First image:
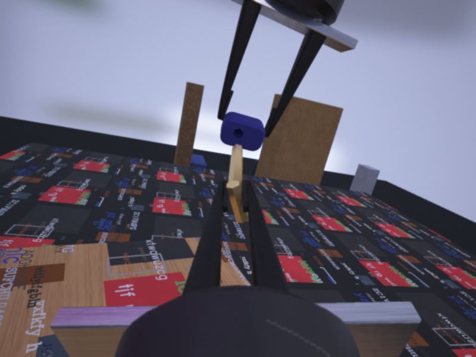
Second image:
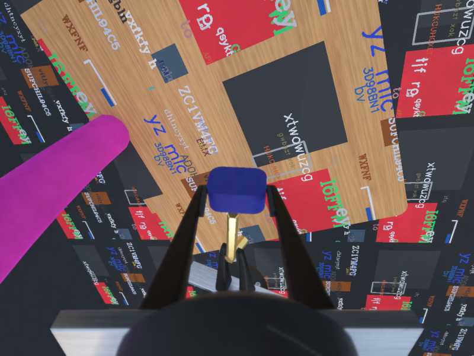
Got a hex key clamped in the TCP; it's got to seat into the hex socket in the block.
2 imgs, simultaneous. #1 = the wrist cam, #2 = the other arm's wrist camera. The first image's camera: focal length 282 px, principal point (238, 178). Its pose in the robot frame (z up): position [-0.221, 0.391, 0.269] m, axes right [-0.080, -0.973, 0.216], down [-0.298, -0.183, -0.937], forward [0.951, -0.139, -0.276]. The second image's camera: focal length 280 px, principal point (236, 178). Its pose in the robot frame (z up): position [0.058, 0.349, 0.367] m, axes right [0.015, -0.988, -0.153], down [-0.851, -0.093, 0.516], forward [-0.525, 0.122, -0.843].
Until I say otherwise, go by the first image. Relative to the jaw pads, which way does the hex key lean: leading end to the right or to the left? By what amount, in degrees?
2° right
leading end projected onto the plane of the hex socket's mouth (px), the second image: (232, 196)
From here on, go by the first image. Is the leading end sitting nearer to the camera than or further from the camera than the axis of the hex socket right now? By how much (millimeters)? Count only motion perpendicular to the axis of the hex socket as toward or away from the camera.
4 mm further
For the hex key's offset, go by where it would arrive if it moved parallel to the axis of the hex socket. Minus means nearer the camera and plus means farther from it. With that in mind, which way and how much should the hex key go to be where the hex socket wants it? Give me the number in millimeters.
-4 mm
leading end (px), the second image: (233, 214)
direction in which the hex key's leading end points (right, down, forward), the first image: [0.03, -0.50, 0.87]
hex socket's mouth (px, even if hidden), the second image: (230, 202)
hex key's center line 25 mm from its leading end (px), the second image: (232, 237)
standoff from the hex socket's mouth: 16 mm
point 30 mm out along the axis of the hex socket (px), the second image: (232, 233)
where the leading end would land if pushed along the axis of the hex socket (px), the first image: (236, 139)
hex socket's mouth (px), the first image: (238, 133)
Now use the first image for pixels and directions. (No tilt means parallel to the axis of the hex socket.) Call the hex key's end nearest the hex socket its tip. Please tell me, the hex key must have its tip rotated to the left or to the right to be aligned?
To the left.
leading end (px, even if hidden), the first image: (237, 148)
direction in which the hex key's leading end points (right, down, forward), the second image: [0.03, -0.70, -0.71]
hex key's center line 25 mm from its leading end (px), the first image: (236, 167)
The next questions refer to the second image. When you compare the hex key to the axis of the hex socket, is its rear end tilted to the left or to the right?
left
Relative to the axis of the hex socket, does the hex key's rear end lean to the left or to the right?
left
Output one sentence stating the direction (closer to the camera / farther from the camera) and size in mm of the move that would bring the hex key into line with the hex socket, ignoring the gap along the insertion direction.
Move it 4 mm closer to the camera.
